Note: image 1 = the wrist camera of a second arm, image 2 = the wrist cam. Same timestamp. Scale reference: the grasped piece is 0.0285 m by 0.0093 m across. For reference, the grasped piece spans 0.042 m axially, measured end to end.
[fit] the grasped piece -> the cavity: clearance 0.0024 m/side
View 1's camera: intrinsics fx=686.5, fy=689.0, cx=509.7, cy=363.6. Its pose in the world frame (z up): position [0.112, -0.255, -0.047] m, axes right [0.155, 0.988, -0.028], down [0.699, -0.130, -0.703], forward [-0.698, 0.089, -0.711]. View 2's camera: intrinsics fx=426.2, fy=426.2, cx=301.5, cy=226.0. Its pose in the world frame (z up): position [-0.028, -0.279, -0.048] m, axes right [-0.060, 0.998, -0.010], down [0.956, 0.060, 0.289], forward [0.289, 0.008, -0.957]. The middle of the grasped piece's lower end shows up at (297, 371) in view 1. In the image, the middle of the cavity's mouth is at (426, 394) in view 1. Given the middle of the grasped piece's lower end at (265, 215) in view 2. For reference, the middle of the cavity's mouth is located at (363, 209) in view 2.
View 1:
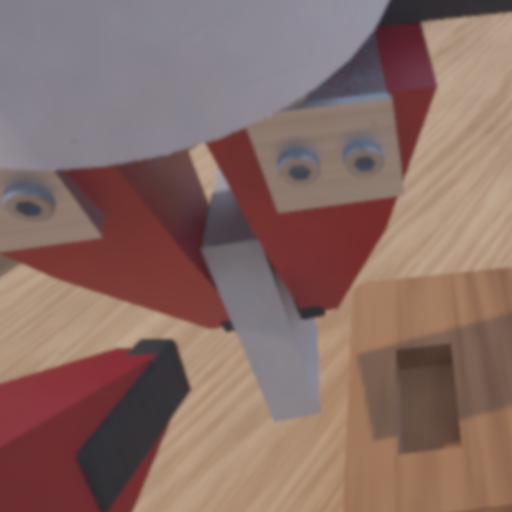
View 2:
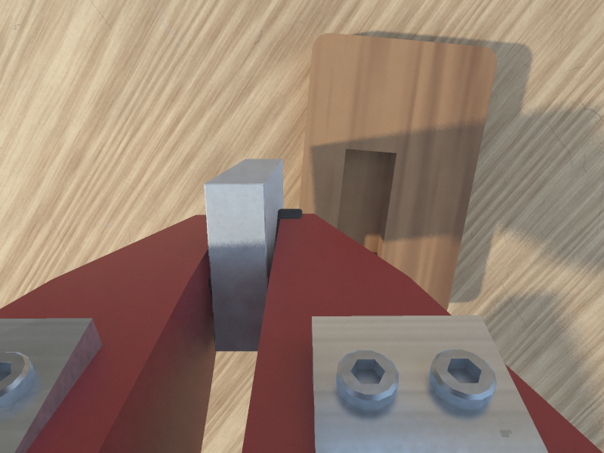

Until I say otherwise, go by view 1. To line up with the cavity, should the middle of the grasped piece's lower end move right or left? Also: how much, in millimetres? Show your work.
Leading end at (297, 371), cavity at (426, 394)
Gap along the axis ≈ 12.6 mm
Pushed straight in, it lands at (311, 409)
Its miss has a component of 115.5 px left
Scale that way ≈ 4.38 px/mm
Offset = 115.5 / 4.38 = 26.4 mm
So: 26.4 mm right
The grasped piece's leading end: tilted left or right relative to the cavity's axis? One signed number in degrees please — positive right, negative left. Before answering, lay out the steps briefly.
Leading end at (297, 371)
30 mm back along its center line: (256, 256)
If it were straight, that would be at (257, 260)
The difference has a component of 1.3 px left
At about 5.55 px/mm, that's 1.3 / 5.55 = 0.2 mm
Its tail end leans asin(0.2 / 30) = 0° that way
So: 0
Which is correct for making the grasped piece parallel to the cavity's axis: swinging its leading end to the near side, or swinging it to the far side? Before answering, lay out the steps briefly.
If it were straight, the grasped piece would be seen about 47° from end-on
It's seen about 50° from end-on
Its tail end leans 50 - 47 = 3° to the far side, so its leading end points to the near side
So: Far side
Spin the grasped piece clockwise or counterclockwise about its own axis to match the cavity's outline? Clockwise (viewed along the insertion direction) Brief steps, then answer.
Across its leading end, its midline runs from (276, 375) to (318, 367)
Matched to the cavity, that would run from (276, 374) to (318, 369)
So it's rolled about 5° counterclockwise
So: Clockwise
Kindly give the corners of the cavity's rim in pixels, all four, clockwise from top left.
(395, 349), (451, 343), (462, 446), (398, 454)
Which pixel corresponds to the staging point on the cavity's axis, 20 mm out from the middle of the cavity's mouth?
(415, 331)
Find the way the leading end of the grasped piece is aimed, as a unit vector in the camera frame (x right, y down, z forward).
[0.05, 0.73, 0.68]
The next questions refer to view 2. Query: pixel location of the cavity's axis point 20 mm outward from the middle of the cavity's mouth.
(374, 230)
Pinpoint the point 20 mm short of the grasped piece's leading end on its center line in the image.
(255, 235)
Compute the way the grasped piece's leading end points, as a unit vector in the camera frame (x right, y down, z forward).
[0.02, -0.25, 0.97]
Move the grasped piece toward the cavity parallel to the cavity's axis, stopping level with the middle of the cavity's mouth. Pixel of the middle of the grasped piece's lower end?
(269, 203)
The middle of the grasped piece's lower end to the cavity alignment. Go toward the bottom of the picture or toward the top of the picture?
Down
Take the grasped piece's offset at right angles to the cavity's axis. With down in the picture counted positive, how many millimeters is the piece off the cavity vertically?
-1.8 mm
